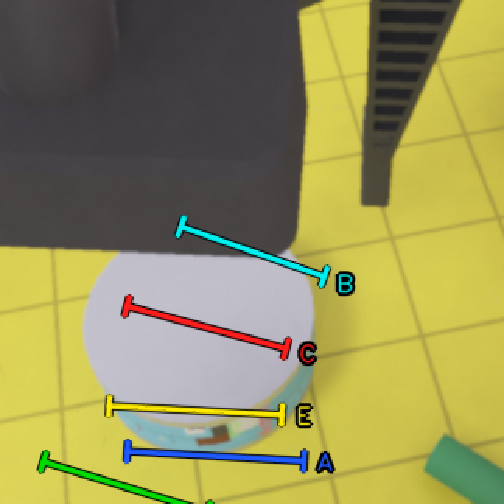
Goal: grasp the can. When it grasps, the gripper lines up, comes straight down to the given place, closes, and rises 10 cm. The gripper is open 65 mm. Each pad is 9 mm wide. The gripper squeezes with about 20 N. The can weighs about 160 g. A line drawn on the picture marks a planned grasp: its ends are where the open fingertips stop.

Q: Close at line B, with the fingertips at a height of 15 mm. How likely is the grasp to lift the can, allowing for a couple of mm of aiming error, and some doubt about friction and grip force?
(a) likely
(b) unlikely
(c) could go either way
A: b
